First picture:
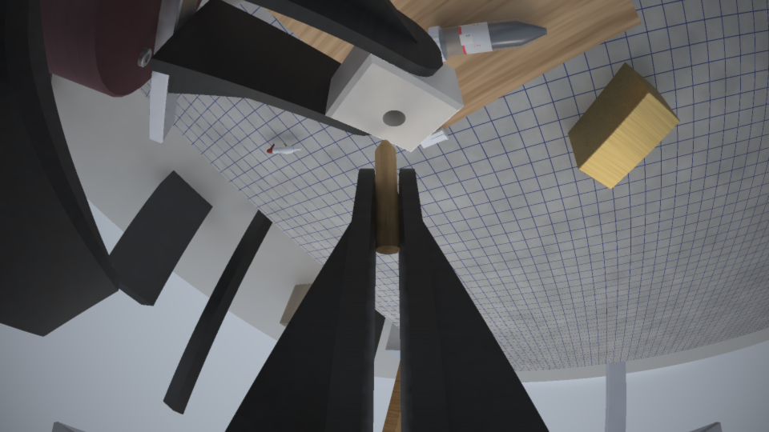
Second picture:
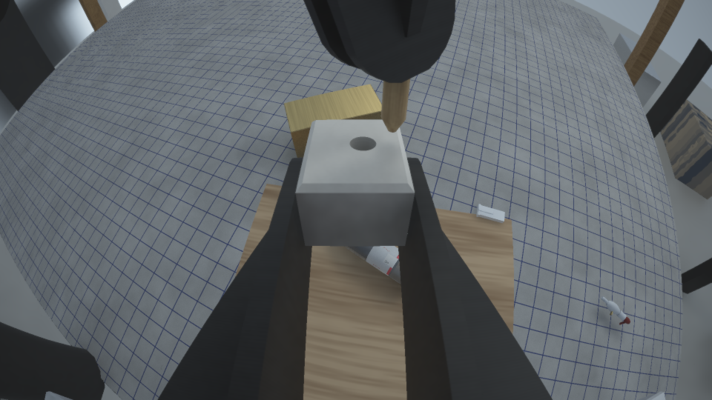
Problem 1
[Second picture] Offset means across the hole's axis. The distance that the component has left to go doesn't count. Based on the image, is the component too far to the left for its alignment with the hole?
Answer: No

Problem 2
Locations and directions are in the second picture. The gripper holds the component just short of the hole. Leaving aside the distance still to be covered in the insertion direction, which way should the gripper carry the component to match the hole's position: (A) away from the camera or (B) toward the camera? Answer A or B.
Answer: B

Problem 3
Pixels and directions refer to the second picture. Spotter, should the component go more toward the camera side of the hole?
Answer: Yes

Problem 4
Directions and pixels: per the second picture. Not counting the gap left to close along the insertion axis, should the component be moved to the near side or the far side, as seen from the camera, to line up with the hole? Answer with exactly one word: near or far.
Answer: near
